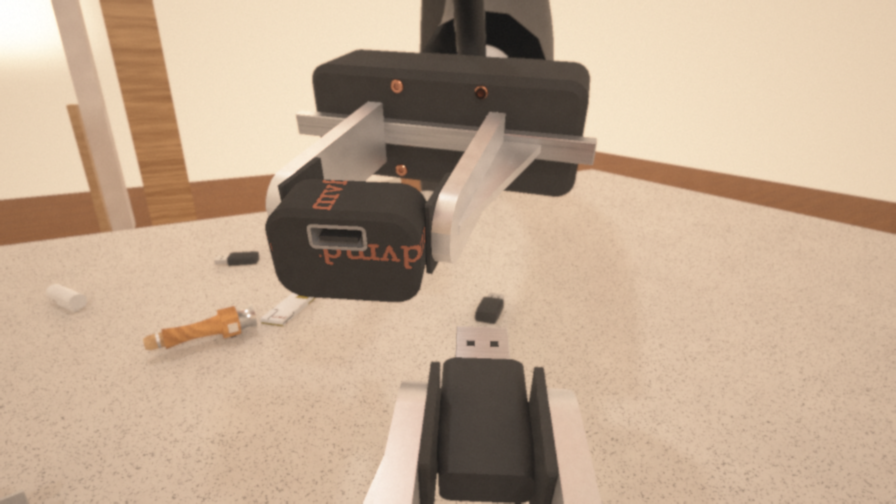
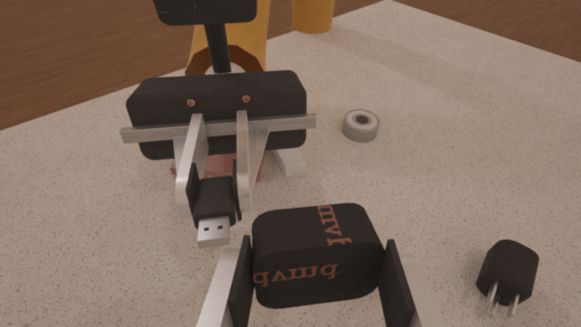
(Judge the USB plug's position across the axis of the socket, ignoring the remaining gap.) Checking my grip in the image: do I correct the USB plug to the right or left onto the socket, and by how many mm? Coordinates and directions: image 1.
Left, 39.0 mm
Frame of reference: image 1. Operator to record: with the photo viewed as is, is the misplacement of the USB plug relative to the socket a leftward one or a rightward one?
Rightward
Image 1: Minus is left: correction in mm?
-39.0 mm
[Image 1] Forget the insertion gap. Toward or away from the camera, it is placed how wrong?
Too far away from the camera
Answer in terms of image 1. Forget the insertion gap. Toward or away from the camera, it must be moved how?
Toward the camera
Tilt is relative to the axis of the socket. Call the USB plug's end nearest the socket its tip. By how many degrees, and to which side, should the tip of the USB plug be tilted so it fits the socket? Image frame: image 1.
2.4° to the right
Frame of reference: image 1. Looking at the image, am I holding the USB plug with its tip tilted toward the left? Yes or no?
Yes
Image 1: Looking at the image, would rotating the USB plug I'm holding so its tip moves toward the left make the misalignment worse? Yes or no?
Yes
